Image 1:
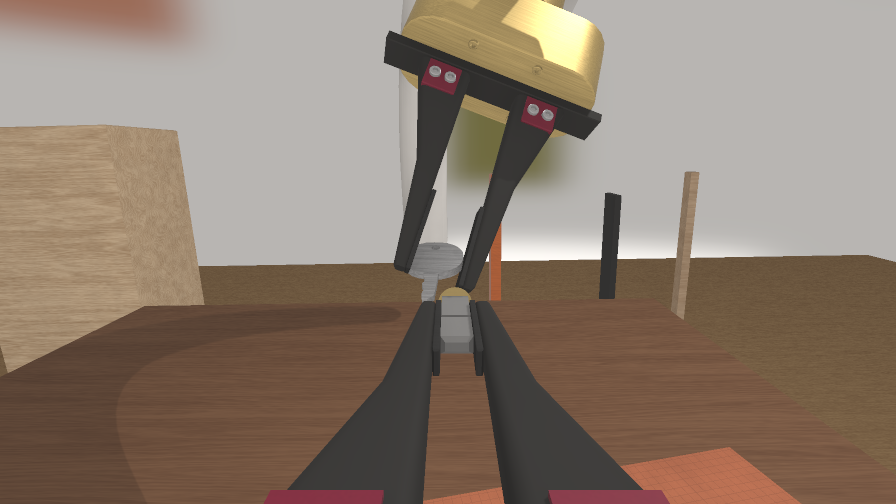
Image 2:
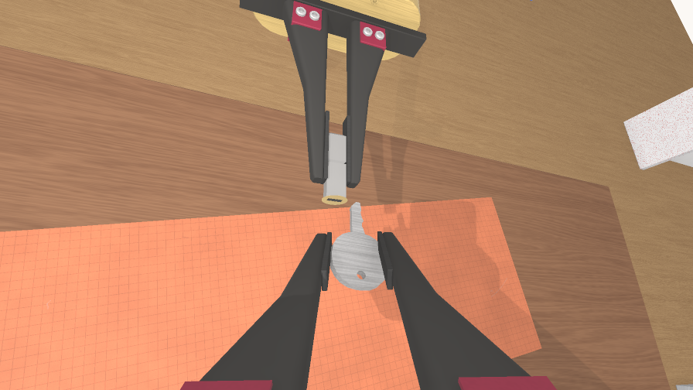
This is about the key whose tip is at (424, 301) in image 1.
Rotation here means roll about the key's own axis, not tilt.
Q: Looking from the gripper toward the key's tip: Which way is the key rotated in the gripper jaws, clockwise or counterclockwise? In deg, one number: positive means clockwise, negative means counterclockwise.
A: +20
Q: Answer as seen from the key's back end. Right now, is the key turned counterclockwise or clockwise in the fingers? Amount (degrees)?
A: Clockwise, 20°
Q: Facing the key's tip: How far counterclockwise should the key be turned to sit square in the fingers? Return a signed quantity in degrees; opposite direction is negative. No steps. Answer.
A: -20
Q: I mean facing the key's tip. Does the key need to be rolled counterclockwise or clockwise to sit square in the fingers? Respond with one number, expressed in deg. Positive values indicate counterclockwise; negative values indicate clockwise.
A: -20
